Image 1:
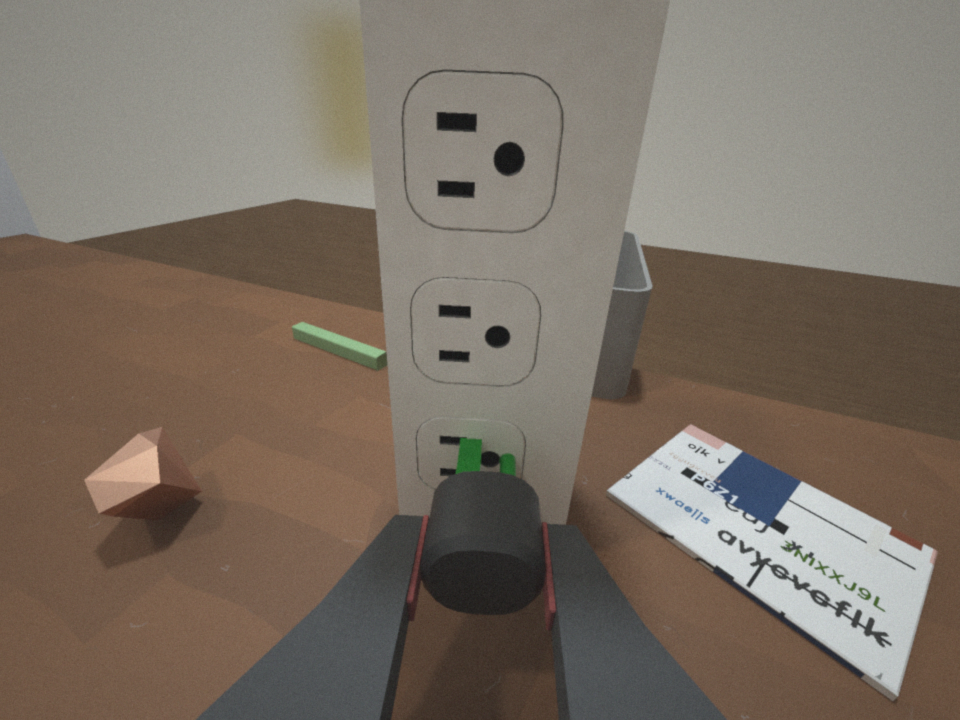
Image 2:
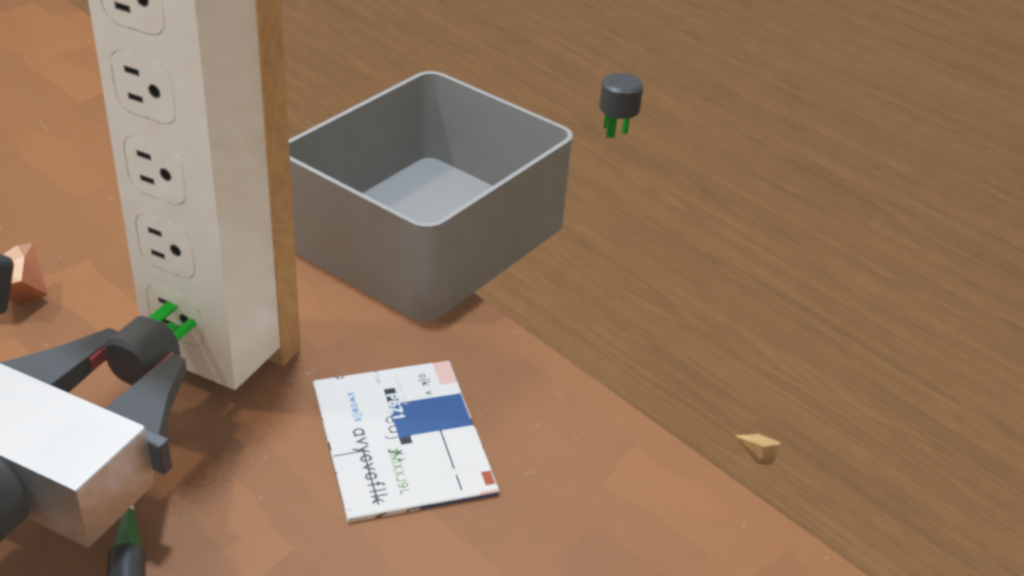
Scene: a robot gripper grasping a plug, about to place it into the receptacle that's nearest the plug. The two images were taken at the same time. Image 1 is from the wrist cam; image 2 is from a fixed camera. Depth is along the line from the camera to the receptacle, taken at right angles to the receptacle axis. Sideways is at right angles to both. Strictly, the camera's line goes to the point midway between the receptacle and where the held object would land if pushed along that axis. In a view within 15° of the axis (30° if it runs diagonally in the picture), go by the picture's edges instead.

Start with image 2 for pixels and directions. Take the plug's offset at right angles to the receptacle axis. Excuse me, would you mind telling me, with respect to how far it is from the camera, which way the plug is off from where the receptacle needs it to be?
Too near the camera
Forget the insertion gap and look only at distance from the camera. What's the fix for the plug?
Move it away from the camera.
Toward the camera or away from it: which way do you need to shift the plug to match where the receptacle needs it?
Away
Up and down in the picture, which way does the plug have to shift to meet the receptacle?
Up
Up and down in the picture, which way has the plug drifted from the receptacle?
Down
